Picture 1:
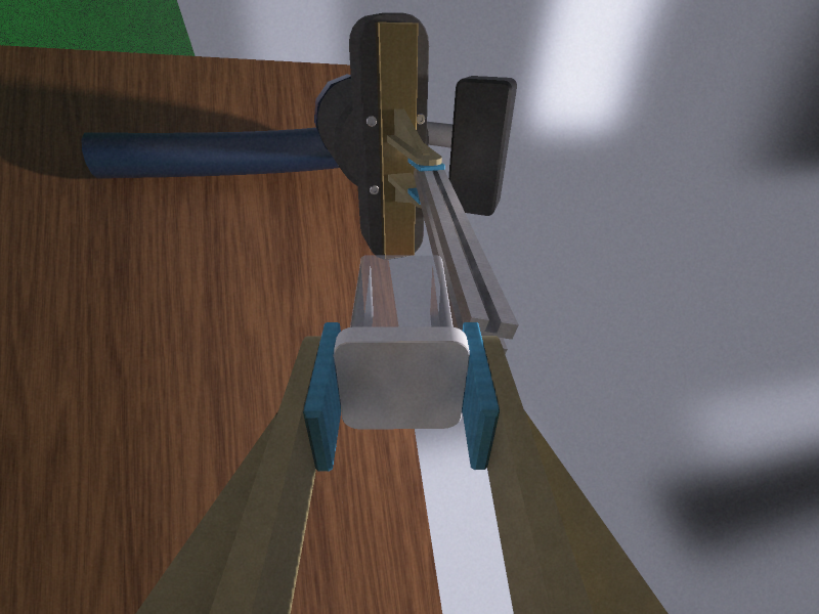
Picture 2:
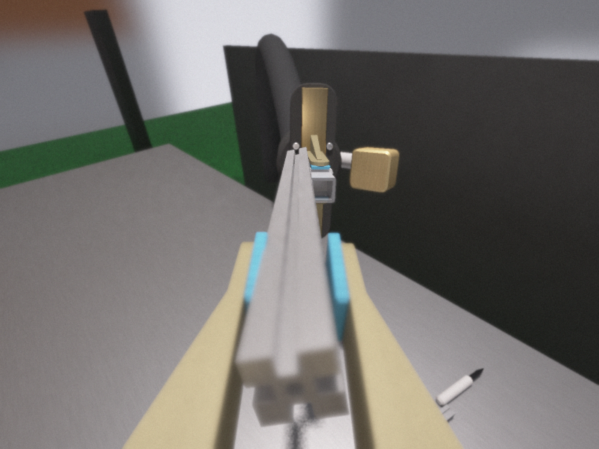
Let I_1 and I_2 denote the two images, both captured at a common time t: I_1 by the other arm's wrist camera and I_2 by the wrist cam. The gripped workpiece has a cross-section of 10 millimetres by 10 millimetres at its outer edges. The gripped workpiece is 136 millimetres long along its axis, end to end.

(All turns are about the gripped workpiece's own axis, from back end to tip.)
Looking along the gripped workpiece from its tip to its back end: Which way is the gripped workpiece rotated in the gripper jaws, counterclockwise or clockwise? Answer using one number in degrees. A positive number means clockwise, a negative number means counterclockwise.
12.7
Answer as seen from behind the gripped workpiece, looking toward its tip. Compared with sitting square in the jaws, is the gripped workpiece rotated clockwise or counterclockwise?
Counterclockwise
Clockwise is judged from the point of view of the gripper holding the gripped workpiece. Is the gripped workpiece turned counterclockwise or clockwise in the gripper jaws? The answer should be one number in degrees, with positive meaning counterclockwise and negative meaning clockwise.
12.7
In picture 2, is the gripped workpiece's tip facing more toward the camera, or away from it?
Away
